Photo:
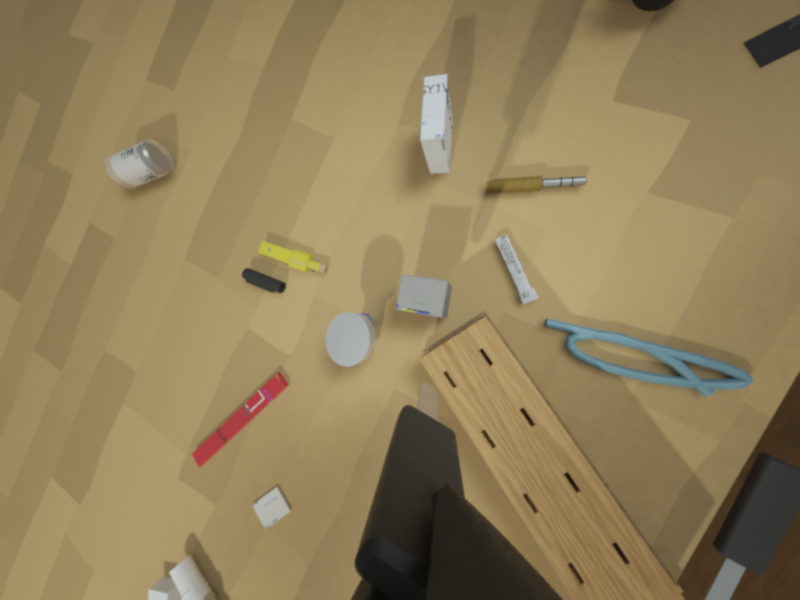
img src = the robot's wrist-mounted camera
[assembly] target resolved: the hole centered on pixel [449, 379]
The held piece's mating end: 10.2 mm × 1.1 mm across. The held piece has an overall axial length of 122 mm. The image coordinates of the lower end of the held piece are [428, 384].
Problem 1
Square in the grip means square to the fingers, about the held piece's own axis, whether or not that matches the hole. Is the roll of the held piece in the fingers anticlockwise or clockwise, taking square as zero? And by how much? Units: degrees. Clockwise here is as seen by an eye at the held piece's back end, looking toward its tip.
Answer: 14° anticlockwise

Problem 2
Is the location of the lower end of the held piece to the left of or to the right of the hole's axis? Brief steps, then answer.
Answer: Tip at [428, 384], hole at [449, 379]
Gap along the axis ≈ 22.3 mm
Pushed straight in, it lands at [433, 377]
Its miss has a component of 15.8 px to the left
Scale that way ≈ 1.54 px/mm
Offset = 15.8 / 1.54 = 10.3 mm
=> Left

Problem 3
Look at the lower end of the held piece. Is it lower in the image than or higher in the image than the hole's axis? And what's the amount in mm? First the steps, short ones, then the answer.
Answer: Tip at [428, 384], hole at [449, 379]
Gap along the axis ≈ 22.3 mm
Pushed straight in, it lands at [433, 377]
Its miss has a component of 1.7 px toward the top of the picture
Scale that way ≈ 1.55 px/mm
Offset = 1.7 / 1.55 = 1.1 mm
=> 1.1 mm higher

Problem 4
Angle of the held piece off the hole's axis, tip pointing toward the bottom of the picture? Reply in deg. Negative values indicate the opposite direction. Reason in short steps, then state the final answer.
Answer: Tip at [428, 384]
50 mm back along its center line: [426, 421]
If it were straight, that would be at [411, 412]
The difference has a component of 8.3 px toward the bottom of the picture
At about 2.44 px/mm, that's 8.3 / 2.44 = 3.4 mm
Its back end leans asin(3.4 / 50) = 4° that way, so its tip points toward the top of the picture
=> -4

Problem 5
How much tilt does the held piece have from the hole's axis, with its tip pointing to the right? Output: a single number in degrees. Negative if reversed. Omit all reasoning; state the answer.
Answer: -7

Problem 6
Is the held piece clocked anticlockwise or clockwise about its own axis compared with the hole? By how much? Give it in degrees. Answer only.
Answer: 26° anticlockwise

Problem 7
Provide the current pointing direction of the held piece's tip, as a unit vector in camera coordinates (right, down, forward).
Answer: [0.12, -0.02, 0.99]

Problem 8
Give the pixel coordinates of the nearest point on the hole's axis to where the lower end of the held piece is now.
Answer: [446, 387]
